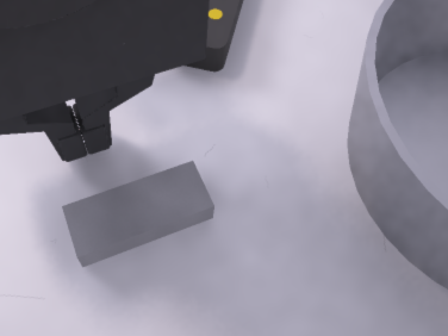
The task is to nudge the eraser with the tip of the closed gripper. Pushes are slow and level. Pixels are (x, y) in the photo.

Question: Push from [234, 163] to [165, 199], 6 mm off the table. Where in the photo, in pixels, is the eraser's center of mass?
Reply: [139, 212]

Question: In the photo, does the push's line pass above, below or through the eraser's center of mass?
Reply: Through it

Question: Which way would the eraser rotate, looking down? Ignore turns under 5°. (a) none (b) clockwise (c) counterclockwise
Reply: a
